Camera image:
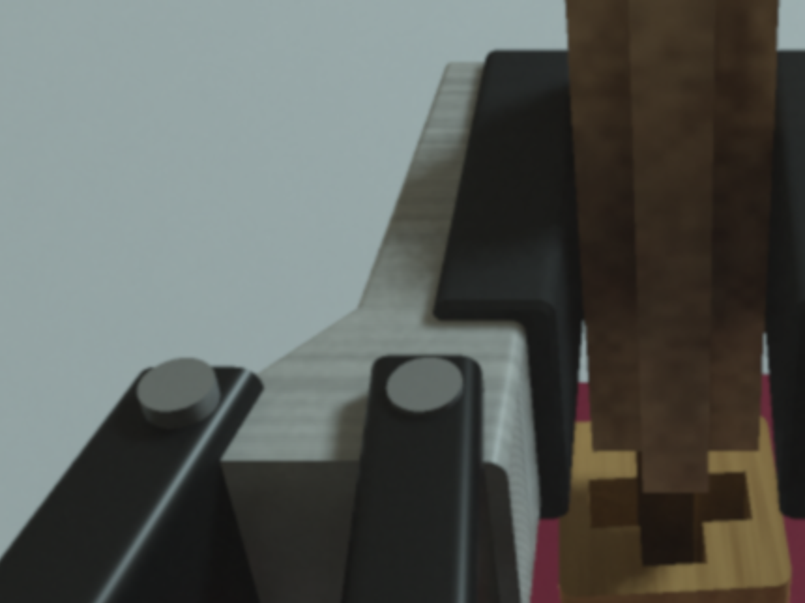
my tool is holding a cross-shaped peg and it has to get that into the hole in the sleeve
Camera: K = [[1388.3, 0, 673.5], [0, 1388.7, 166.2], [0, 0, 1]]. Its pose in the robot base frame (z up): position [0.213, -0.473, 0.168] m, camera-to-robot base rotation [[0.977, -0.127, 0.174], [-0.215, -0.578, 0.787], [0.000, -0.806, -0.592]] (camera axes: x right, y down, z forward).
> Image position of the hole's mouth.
x=669, y=499
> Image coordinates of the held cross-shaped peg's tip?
x=675, y=431
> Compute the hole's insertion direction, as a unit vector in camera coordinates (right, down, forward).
[0.00, 0.81, 0.59]
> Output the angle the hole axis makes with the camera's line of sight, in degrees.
40 degrees
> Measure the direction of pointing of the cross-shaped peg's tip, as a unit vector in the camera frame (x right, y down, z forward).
[0.01, 0.80, 0.60]
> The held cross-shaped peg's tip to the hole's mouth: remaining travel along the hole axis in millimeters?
8.7 mm
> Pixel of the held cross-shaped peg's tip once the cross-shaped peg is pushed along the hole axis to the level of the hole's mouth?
x=675, y=492
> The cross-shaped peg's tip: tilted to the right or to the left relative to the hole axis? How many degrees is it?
0 degrees
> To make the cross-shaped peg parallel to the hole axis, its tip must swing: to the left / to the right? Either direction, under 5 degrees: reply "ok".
ok
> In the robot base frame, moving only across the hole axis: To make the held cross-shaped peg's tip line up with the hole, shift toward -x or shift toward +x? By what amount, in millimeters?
-x, 0.8 mm
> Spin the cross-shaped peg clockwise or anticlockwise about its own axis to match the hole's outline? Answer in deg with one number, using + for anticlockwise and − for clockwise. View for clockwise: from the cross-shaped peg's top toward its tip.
4
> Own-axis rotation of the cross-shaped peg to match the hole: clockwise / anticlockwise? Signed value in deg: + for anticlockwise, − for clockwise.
4
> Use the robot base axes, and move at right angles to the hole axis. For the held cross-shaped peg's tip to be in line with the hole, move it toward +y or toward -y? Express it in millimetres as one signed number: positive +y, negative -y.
-0.8
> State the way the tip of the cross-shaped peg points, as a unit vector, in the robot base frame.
[0.01, 0.01, -1.00]
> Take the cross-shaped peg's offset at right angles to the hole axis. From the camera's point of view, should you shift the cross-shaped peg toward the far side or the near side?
The near side
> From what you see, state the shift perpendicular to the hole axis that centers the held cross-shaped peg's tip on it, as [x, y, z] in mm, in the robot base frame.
[-0.8, -0.8, 0.0]
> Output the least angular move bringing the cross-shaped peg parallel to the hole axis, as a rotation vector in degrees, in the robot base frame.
[-1, 0, 0]
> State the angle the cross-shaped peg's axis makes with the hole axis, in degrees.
1 degree
